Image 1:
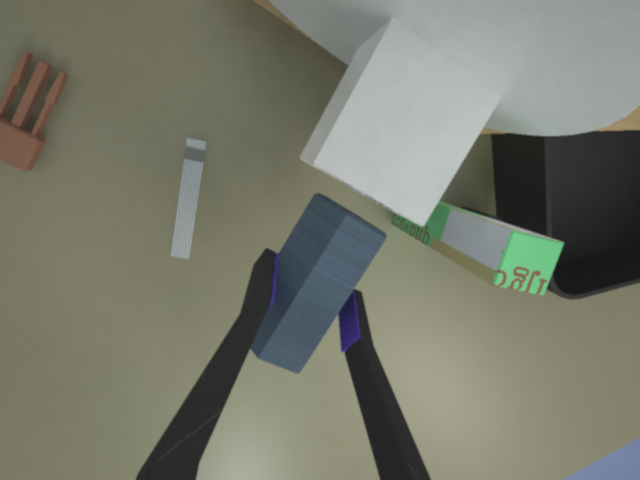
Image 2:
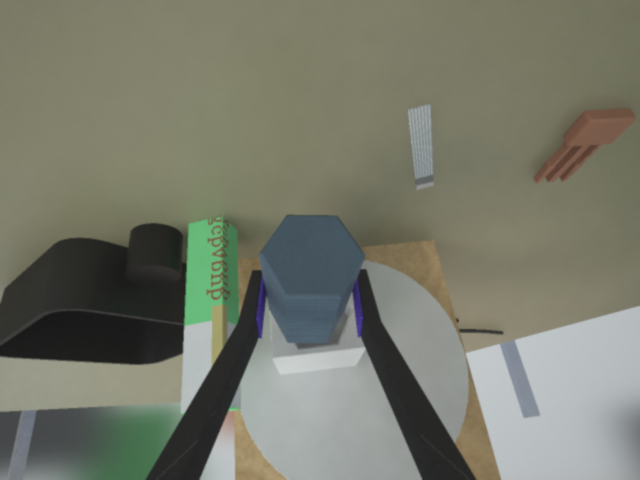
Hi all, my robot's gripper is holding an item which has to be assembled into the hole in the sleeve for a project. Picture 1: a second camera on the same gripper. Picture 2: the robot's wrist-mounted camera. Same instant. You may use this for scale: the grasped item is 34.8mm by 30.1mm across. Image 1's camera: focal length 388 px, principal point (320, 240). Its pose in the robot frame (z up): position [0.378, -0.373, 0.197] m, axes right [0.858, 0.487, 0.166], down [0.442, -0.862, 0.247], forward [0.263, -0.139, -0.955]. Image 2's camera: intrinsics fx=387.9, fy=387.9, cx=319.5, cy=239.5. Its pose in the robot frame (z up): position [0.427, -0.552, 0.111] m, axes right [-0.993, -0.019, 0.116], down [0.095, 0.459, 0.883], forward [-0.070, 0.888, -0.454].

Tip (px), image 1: (353, 214)
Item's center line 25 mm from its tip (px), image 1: (319, 269)
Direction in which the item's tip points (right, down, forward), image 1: [0.52, -0.84, -0.13]
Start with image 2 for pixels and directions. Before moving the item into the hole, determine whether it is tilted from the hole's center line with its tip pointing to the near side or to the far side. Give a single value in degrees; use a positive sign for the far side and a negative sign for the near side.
0
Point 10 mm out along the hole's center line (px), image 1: (342, 213)
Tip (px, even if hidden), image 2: (307, 310)
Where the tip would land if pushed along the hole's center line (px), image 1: (364, 194)
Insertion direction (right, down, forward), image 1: [0.49, -0.86, -0.14]
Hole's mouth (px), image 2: (315, 312)
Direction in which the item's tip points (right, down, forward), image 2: [-0.06, 0.46, 0.89]
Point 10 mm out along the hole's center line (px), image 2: (315, 306)
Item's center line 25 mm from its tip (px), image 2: (309, 291)
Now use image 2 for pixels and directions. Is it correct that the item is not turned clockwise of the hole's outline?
No
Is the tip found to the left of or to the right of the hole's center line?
Left
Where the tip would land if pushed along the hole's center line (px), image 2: (307, 315)
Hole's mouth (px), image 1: (355, 189)
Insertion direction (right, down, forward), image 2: [-0.02, 0.46, 0.89]
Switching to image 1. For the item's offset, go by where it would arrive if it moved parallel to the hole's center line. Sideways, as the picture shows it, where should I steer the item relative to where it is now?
Further left
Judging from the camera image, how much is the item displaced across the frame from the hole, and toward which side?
3.9 mm toward the right
